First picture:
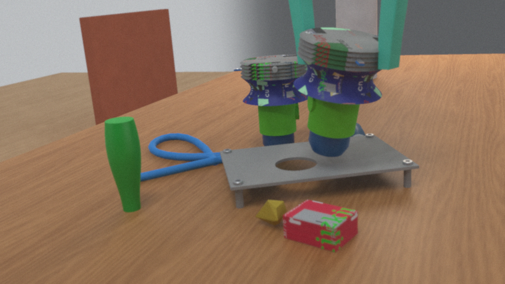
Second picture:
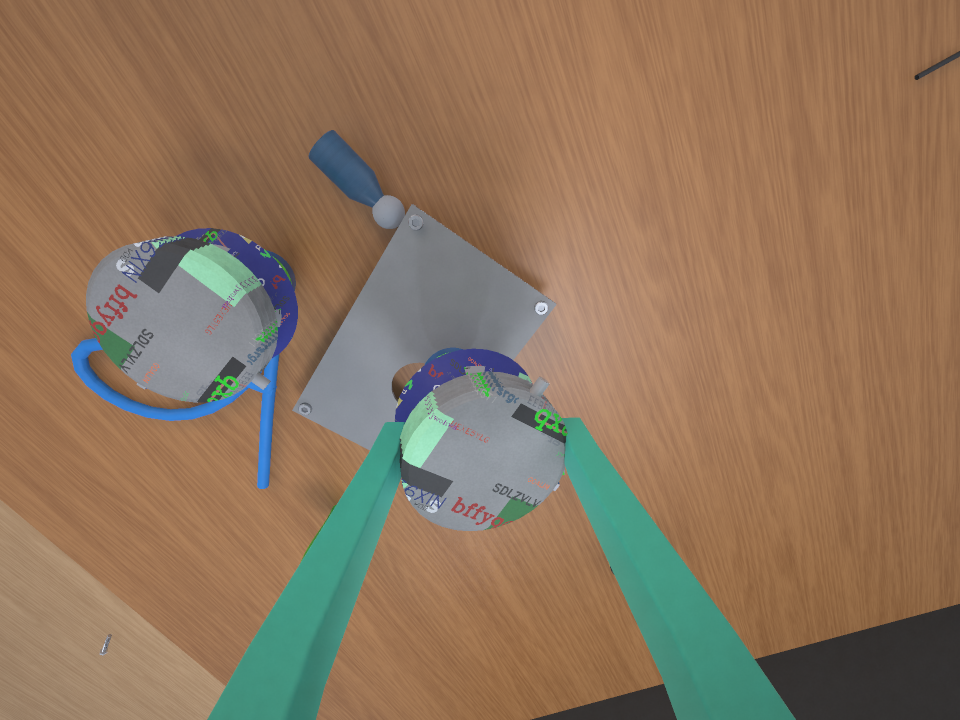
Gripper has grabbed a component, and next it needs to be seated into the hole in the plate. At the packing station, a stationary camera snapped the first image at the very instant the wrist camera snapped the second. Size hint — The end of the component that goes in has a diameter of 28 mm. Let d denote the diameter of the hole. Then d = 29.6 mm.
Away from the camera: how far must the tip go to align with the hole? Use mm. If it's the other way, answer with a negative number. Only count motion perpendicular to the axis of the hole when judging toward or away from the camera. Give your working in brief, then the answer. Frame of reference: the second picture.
The second picture: tip at [448, 369], hole at [419, 388]
The first picture: tip at [327, 149], hole at [295, 163]
Let g be the gap along the axis, d the offset away from the second picture's camera, and s the offset to the right in the second picture
s ≈ 13.1 mm
In the second picture it looks -12.0 mm out along the axis: 0.48 g + 0.88 d - 0.05 s = -12.0
In the first picture it looks 8.7 mm out along the axis: 0.95 g - 0.19 d - 0.26 s = 8.7
Solving: g = 9.2 mm, d = -17.9 mm
So: 17.9

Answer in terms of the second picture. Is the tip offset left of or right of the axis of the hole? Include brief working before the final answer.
Tip at [448, 369], hole at [419, 388]
Gap along the axis ≈ 9.3 mm
Pushed straight in, it lands at [449, 361]
Its miss has a component of 25.3 px right
Scale that way ≈ 1.93 px/mm
Offset = 25.3 / 1.93 = 13.1 mm
So: right

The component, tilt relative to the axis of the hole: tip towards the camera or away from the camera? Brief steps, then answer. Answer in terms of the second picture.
Tip at [448, 369]
50 mm back along its center line: [470, 422]
If it were straight, that would be at [443, 424]
The difference has a component of 5.3 px towards the camera
At about 2.19 px/mm, that's 5.3 / 2.19 = 2.4 mm
Its back end leans asin(2.4 / 50) = 3° that way, so its tip points away from the camera
So: away
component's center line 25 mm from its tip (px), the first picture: [332, 116]
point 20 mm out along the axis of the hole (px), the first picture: [294, 136]
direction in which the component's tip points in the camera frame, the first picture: [-0.08, 0.90, 0.42]
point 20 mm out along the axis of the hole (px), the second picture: [415, 407]
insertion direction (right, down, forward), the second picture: [-0.02, -0.42, 0.91]
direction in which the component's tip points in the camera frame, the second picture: [-0.23, -0.40, 0.88]
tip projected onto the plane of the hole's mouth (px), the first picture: [327, 162]

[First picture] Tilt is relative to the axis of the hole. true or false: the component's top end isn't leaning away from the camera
true

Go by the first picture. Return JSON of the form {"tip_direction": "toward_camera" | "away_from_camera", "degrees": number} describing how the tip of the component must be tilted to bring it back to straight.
{"tip_direction": "toward_camera", "degrees": 8}
